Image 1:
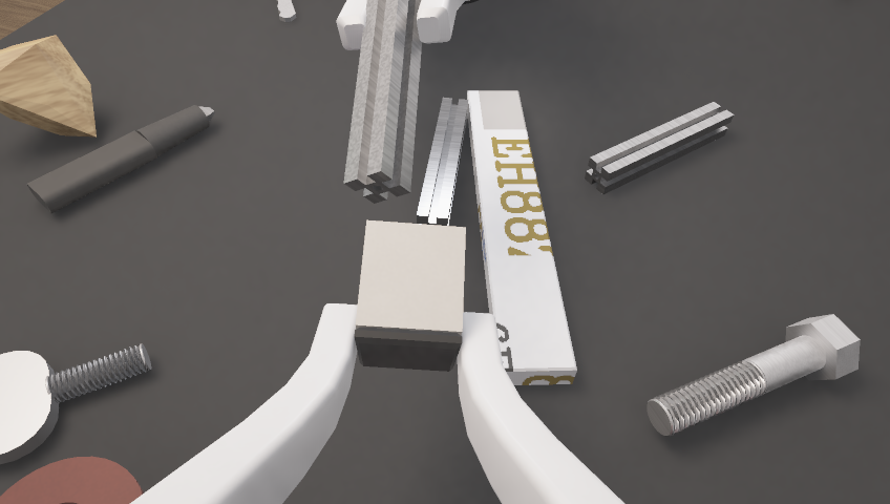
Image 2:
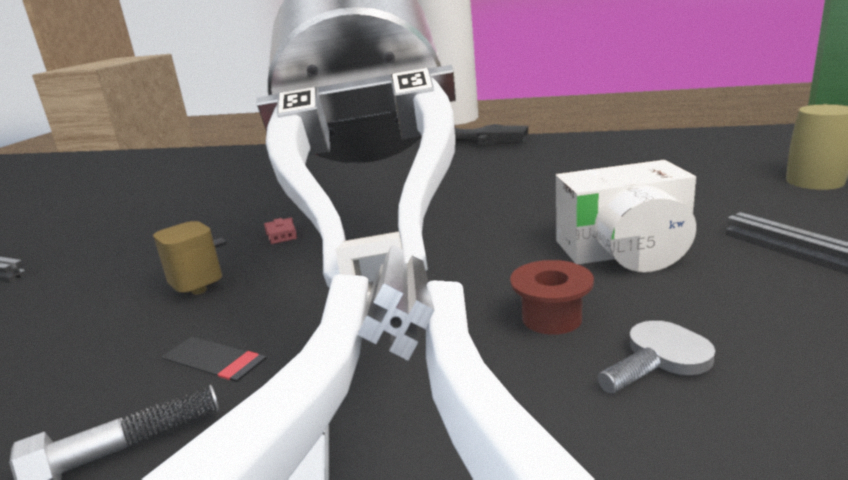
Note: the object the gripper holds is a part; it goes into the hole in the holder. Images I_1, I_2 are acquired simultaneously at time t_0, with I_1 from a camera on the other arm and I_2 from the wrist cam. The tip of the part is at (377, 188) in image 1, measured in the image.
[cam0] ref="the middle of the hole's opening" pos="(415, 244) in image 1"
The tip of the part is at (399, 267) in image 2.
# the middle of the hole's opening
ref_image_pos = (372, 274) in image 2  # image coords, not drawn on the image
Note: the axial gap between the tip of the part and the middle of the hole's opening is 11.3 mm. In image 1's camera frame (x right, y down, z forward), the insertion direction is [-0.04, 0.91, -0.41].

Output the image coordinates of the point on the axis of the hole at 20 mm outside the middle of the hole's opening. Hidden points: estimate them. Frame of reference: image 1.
(420, 161)
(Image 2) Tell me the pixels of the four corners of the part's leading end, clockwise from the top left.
(391, 244), (423, 260), (406, 291), (375, 275)
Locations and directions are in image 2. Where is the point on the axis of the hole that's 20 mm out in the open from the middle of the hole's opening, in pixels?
(368, 286)
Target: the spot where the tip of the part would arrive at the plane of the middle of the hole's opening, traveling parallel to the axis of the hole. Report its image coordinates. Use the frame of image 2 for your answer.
(399, 262)
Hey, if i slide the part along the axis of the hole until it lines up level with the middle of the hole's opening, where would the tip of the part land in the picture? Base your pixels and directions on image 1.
(372, 236)
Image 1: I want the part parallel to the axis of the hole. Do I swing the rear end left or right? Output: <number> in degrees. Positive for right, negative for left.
0
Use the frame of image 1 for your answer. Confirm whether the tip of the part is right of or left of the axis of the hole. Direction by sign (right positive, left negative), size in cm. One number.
-0.9
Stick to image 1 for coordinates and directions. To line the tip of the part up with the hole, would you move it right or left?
Right
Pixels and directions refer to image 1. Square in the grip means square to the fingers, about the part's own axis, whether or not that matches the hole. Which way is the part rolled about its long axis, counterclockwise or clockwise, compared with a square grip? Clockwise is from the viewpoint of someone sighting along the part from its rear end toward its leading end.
Clockwise
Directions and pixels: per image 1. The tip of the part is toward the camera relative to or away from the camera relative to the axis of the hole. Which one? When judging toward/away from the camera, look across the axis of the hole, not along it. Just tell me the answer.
Toward
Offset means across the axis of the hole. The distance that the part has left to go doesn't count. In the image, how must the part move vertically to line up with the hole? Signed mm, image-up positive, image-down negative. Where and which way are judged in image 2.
-4 mm
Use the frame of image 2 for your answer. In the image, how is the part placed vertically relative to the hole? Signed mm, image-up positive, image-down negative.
+4 mm
